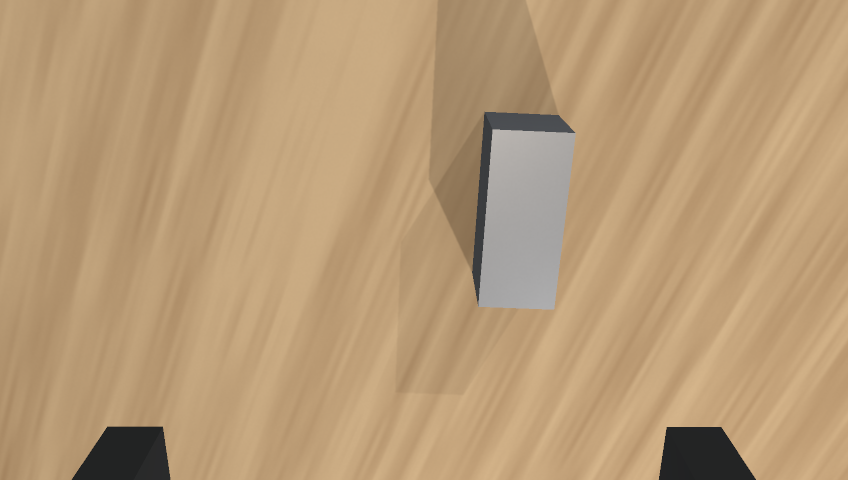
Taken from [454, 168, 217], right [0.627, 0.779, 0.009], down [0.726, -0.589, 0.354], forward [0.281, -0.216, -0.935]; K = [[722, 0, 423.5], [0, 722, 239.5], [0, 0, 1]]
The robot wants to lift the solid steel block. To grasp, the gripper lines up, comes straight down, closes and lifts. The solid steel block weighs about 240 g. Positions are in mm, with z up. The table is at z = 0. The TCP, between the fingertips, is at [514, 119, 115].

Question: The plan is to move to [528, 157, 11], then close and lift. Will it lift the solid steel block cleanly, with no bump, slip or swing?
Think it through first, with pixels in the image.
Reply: Open fingertips: [404, 195] and [685, 196]
Their height above the table: 11 mm
Way in: clear.
The fingers overlap it by 14 mm from their tips.
Width at the pads: 22 mm
Once gripped, the pads press on it head-on.
Weight: about 240 g
Center of mass: [518, 209], 4 mm horizontally from the middle of where it's gripped
The pads can hold that.
Answer: Yes.
